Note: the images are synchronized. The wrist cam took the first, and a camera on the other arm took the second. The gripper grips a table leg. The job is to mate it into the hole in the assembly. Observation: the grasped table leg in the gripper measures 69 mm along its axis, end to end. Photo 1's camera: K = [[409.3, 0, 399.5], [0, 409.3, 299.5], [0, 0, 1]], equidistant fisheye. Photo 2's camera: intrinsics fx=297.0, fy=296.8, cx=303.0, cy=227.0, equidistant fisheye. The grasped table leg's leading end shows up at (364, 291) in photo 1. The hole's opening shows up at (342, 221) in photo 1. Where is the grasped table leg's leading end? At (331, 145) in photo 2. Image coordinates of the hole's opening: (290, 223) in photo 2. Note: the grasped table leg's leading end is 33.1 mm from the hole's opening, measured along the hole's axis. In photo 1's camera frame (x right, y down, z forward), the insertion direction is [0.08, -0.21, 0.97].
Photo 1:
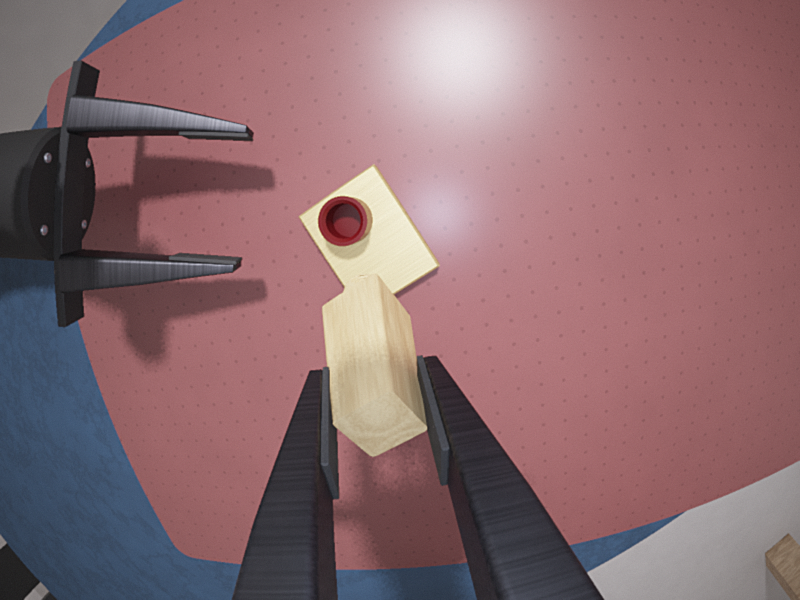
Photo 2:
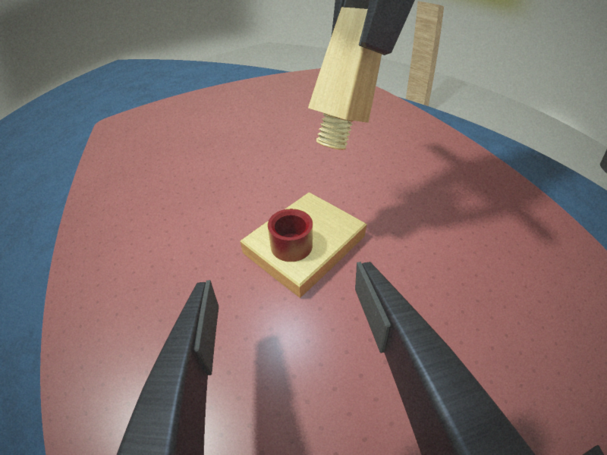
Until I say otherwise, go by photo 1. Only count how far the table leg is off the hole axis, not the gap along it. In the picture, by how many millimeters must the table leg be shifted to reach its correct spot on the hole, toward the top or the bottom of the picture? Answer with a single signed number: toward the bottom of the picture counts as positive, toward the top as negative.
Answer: -25.9 mm
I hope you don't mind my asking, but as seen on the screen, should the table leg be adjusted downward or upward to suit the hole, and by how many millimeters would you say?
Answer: Upward, 25.9 mm
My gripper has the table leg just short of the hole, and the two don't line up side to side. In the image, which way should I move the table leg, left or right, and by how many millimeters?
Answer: Left, 15.7 mm
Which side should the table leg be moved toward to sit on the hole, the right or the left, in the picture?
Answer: left
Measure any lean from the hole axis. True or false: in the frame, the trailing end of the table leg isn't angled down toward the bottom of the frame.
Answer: False
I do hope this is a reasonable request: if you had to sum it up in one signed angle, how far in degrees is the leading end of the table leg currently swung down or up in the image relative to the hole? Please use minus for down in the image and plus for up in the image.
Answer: +17°
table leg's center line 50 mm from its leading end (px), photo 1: (374, 377)
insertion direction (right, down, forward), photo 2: [0.01, 0.71, 0.70]
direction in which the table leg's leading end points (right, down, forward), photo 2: [-0.22, 0.86, 0.46]
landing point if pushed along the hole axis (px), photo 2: (328, 196)
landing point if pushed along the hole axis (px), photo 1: (376, 277)
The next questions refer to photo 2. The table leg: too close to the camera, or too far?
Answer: Too far
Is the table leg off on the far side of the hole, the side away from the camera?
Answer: Yes
